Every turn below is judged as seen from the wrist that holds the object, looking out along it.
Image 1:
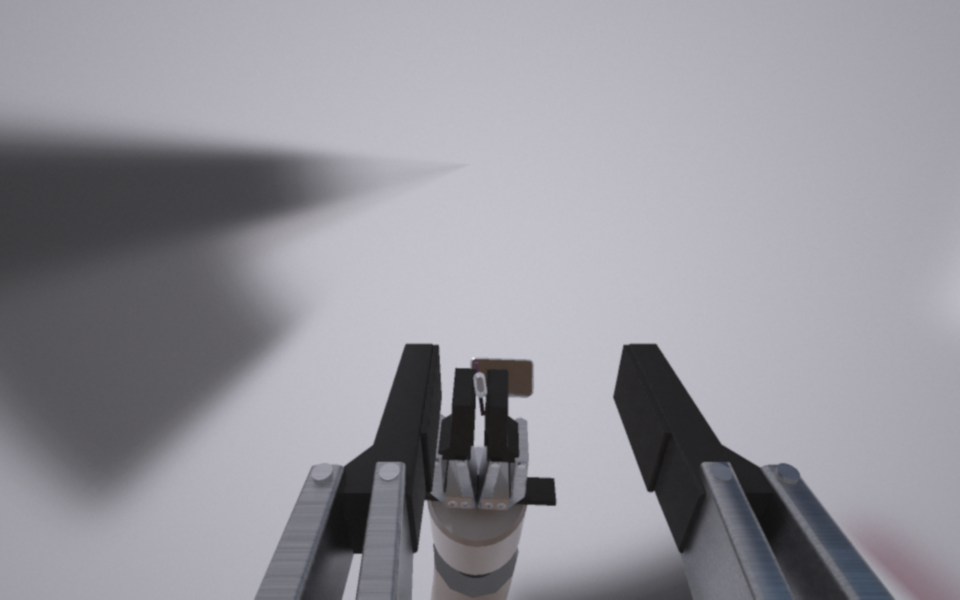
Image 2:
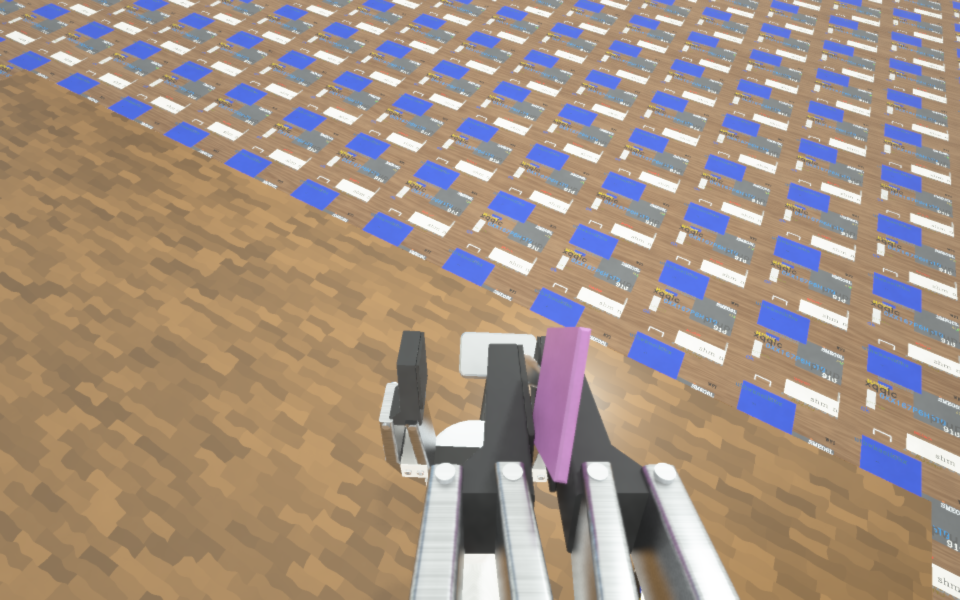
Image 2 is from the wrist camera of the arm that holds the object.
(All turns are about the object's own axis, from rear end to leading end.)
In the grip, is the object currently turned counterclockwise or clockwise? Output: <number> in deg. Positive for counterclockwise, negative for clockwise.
-10.1
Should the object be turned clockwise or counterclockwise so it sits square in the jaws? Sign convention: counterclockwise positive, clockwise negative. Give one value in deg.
10.1
